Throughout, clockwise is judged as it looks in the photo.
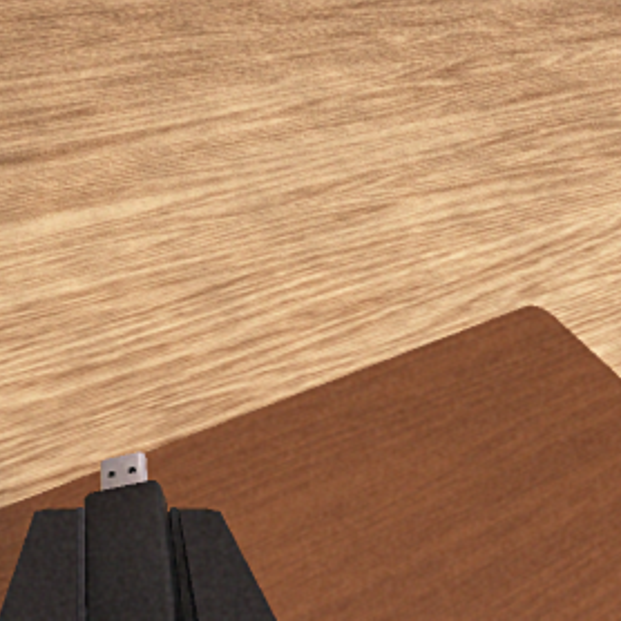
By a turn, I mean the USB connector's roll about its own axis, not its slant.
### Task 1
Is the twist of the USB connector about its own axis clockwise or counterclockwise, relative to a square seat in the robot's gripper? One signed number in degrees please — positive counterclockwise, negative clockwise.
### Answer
18
